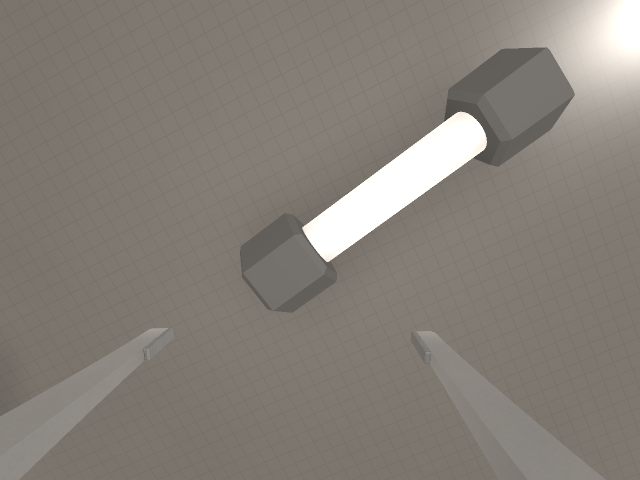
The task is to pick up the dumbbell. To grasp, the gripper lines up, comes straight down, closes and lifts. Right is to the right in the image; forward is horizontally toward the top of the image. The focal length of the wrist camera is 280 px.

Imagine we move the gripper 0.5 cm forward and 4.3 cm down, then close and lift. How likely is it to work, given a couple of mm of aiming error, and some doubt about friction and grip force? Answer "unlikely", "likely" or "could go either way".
unlikely

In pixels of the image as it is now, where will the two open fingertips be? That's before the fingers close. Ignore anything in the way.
(214, 289) and (387, 290)

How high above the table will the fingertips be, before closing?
2.4 cm

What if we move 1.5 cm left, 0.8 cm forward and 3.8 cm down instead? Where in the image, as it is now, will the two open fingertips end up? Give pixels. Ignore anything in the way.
(182, 285) and (361, 287)
